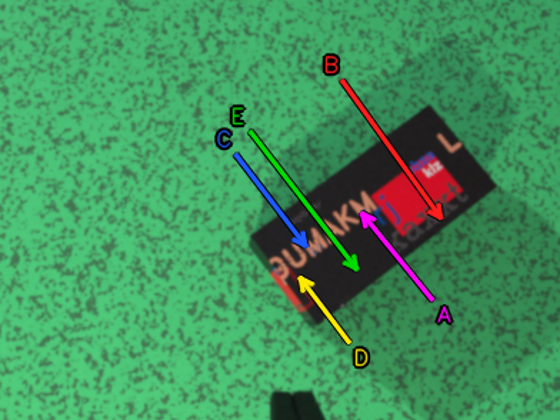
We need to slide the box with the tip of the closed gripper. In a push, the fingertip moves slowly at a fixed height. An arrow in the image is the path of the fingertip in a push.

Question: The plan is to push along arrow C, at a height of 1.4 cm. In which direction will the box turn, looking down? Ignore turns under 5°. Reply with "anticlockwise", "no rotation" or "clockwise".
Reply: anticlockwise
